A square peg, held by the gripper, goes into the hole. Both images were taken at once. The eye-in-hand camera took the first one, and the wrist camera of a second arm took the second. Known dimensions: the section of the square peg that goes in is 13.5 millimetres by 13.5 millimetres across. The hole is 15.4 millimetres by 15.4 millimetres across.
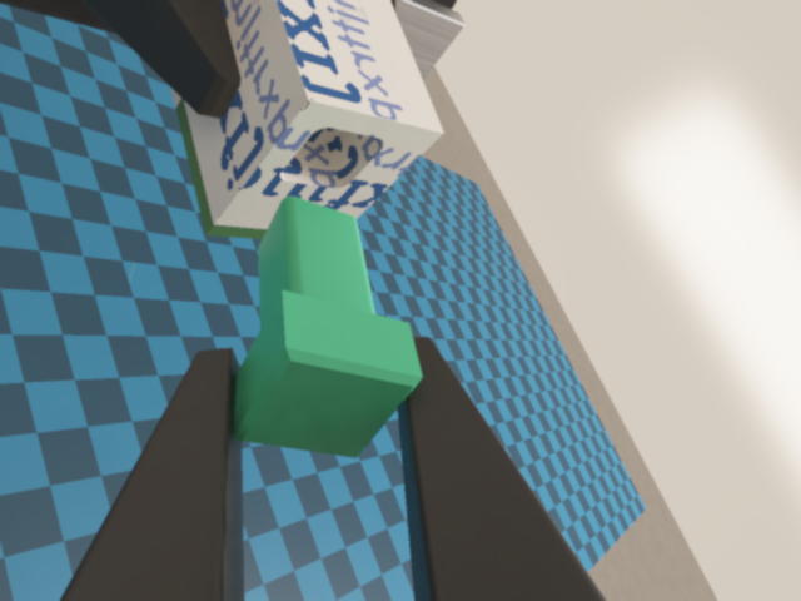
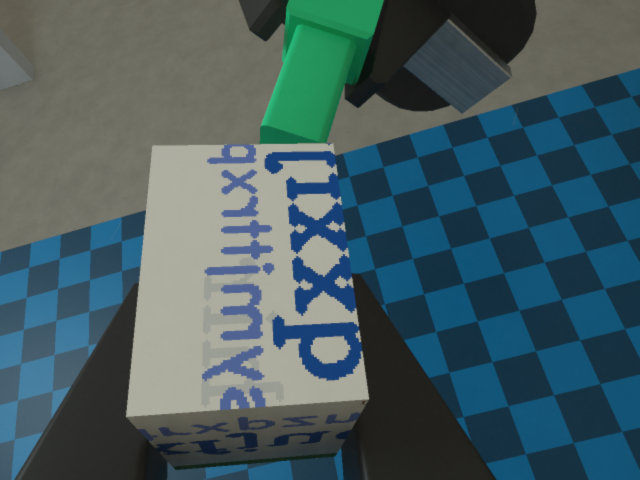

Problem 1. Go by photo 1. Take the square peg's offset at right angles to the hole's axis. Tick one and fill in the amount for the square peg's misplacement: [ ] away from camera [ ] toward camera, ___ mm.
Toward camera, 1.2 mm

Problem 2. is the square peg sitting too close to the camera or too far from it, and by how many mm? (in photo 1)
too close to the camera, 1.2 mm

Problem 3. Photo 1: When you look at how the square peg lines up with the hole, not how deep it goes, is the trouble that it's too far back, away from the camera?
No

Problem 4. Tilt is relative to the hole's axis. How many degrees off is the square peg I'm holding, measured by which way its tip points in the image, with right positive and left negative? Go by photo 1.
5°

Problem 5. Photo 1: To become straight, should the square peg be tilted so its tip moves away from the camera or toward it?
It should be tilted so its tip moves toward the camera.

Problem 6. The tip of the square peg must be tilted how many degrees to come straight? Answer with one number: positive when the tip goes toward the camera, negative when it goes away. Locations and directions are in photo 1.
+24°

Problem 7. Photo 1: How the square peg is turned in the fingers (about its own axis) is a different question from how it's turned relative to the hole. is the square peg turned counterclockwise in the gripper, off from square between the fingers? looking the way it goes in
no

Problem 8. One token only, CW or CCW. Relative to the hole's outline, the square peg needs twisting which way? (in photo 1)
CW

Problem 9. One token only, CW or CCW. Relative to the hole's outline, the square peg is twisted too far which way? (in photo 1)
CCW

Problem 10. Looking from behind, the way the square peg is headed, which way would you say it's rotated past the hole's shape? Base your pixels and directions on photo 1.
Counterclockwise.

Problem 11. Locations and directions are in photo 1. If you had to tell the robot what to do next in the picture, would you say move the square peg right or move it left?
I'd say move it right.

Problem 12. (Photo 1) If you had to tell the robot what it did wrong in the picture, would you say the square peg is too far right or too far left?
I'd say it's too far left.

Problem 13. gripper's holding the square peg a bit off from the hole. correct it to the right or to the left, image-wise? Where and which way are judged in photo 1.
to the right
